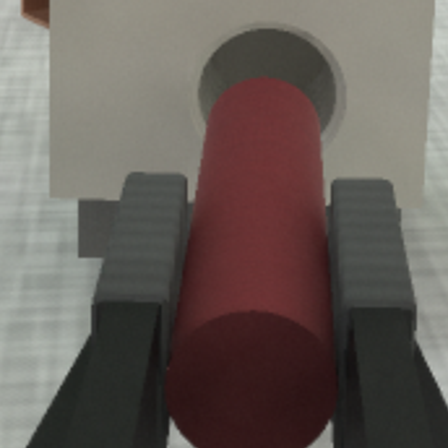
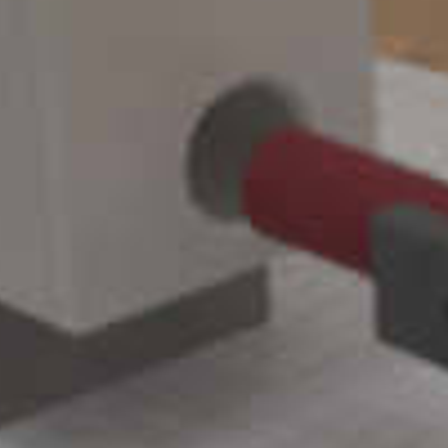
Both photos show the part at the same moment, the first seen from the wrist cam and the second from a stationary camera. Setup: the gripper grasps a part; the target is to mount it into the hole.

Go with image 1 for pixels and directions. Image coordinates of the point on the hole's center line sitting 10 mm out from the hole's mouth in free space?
(266, 124)
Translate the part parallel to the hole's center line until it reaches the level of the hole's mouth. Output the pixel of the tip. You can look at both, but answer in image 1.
(264, 109)
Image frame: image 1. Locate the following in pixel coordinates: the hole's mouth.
(267, 98)
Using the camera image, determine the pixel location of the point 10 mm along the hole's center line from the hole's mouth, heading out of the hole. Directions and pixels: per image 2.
(294, 172)
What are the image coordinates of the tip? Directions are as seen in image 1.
(263, 131)
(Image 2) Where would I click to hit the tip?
(285, 182)
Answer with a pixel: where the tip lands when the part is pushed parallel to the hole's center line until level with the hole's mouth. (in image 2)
(247, 168)
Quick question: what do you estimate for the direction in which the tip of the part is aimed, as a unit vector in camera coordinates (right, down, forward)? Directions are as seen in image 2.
[-0.66, -0.22, 0.72]
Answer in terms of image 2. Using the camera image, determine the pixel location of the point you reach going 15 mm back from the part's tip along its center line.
(354, 209)
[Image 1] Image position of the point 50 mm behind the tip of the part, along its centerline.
(254, 319)
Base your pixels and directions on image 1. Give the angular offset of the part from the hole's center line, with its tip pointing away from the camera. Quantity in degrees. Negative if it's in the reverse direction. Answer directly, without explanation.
0
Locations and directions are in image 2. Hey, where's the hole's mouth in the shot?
(249, 156)
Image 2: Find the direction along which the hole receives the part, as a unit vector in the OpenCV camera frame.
[-0.66, -0.22, 0.72]
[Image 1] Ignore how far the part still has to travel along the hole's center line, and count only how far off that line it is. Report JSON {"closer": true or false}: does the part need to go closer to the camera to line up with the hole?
{"closer": true}
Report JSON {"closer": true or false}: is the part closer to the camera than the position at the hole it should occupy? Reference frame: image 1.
{"closer": false}
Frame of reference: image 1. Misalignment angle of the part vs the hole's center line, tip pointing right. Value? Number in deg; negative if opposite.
0
